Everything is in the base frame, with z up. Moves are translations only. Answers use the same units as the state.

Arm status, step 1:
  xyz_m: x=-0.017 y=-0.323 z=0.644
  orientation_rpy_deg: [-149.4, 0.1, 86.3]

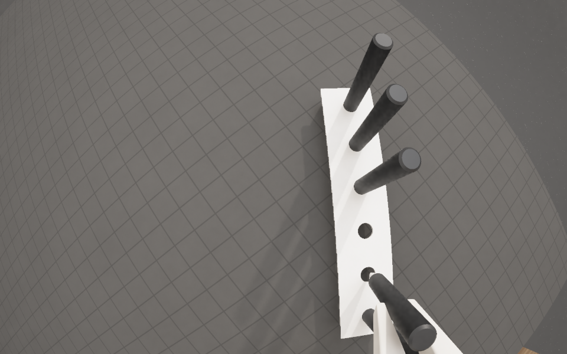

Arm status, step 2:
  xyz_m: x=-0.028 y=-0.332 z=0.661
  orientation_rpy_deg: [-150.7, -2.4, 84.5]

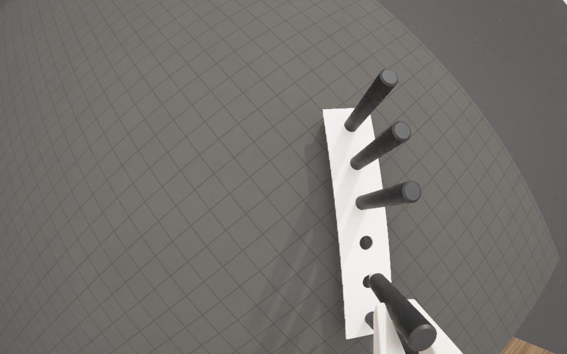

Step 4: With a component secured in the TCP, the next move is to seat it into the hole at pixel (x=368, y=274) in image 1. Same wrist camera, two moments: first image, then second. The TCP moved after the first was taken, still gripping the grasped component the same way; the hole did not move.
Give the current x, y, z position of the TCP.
x=-0.028 y=-0.332 z=0.661

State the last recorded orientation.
[-150.7, -2.4, 84.5]

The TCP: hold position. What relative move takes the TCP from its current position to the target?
x=0.000 y=0.000 z=0.000
